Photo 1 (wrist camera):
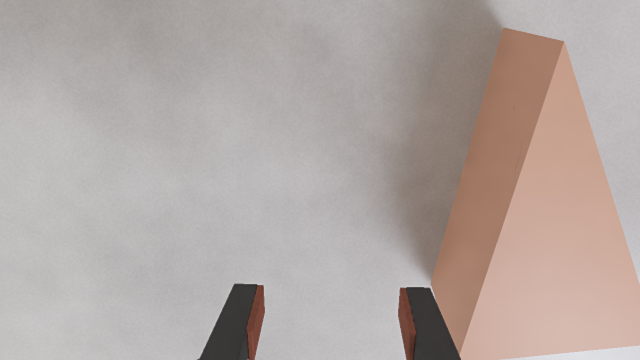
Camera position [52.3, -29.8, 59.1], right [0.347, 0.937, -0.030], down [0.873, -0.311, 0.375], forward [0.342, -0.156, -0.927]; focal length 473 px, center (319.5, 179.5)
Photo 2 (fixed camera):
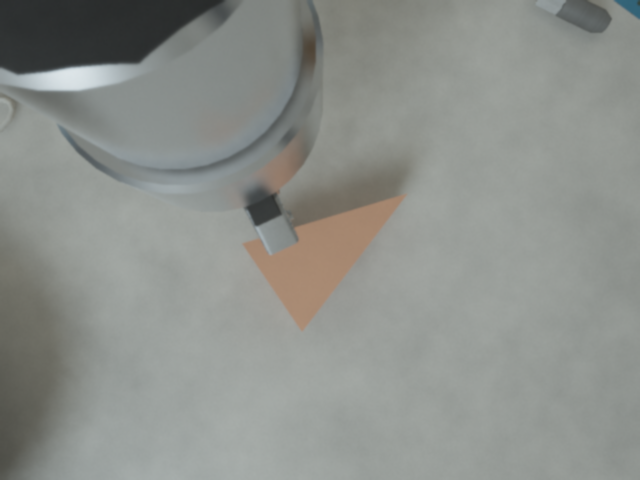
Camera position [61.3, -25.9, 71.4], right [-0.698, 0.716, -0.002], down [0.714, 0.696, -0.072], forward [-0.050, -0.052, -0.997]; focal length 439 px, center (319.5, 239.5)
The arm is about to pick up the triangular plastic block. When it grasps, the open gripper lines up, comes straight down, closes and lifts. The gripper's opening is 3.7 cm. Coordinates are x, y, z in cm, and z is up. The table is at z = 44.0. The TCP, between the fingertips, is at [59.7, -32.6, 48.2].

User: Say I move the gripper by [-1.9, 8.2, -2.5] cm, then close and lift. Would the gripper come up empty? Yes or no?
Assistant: Yes
